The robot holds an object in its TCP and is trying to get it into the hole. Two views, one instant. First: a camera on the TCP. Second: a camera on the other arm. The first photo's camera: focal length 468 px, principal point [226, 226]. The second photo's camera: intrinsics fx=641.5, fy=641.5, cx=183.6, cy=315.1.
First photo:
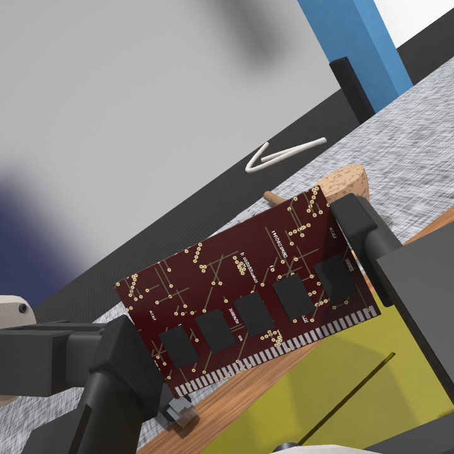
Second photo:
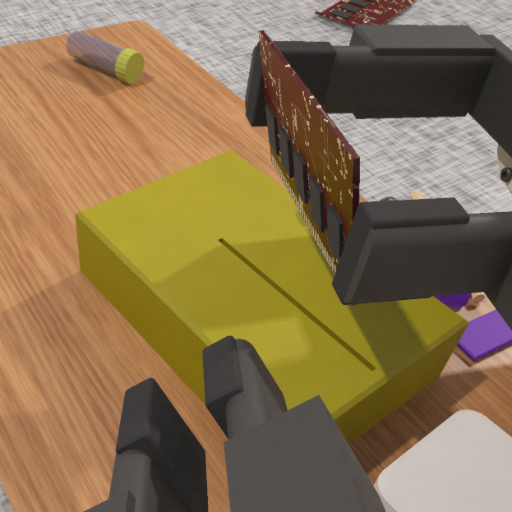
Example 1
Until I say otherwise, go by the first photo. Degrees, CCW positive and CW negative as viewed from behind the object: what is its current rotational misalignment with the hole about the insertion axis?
-27°
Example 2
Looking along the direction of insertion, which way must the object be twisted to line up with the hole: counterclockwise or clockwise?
counterclockwise
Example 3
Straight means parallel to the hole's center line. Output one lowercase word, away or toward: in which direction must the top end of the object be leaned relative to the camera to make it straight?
toward
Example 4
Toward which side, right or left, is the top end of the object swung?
right
